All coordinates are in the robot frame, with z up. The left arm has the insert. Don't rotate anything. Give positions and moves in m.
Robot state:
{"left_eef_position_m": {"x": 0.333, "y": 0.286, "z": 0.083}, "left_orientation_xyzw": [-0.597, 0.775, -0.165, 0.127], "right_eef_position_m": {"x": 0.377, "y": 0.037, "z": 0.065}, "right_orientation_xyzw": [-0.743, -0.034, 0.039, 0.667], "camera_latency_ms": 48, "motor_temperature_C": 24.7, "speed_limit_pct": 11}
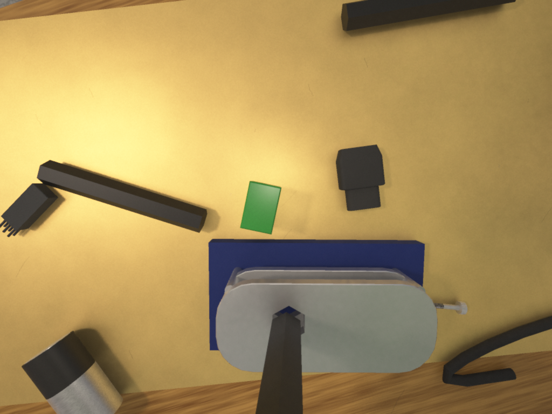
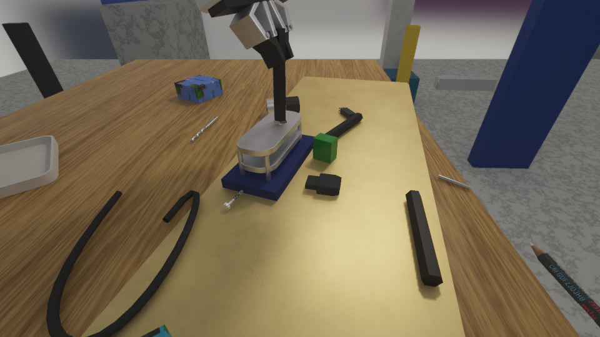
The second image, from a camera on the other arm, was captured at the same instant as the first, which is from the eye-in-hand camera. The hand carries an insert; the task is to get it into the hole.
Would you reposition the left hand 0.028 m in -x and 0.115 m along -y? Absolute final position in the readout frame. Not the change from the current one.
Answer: {"x": 0.305, "y": 0.171, "z": 0.083}
